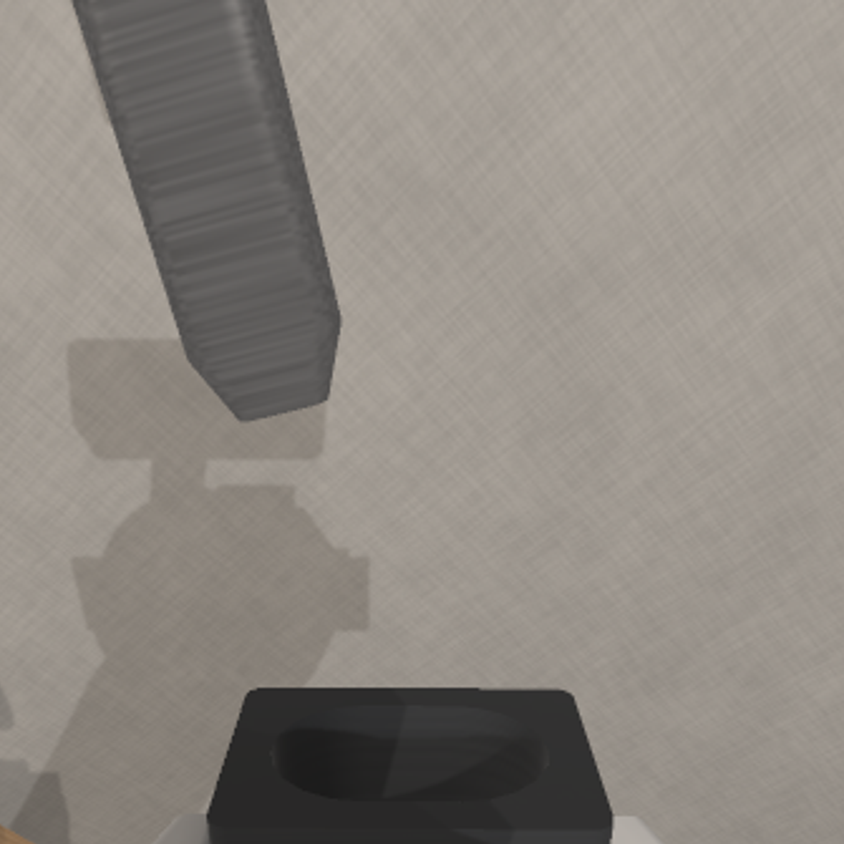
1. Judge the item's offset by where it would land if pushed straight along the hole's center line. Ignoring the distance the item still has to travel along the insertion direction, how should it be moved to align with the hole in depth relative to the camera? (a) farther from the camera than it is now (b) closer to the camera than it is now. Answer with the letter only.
b

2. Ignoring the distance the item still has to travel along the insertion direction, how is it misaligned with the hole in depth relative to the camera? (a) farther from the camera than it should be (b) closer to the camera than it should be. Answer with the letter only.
a

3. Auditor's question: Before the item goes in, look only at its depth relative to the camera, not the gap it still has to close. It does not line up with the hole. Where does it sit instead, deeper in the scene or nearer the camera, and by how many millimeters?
Deeper in the scene, 11.3 mm

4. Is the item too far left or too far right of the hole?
left

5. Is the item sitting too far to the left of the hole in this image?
Yes

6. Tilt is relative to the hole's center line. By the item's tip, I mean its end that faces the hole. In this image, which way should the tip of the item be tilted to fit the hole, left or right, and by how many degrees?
Left, 13 degrees
